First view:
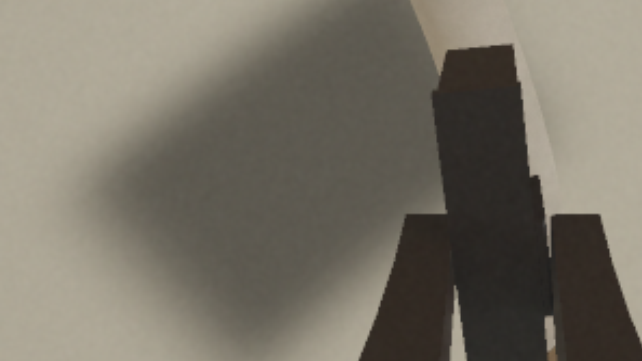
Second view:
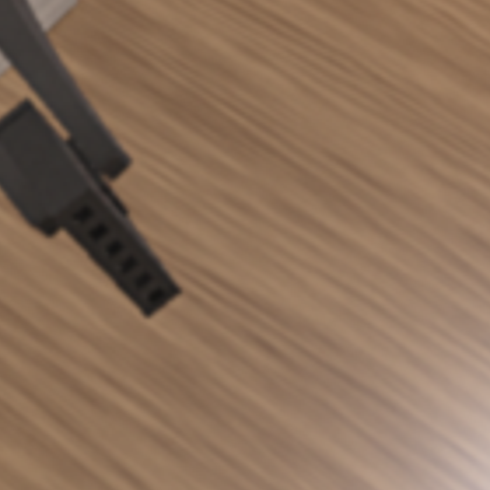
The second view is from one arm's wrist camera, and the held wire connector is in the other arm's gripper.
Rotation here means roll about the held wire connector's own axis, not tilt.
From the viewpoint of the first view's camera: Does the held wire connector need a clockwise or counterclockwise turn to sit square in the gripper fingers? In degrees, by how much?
Clockwise, 6 degrees
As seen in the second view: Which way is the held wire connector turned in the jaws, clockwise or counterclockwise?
Clockwise
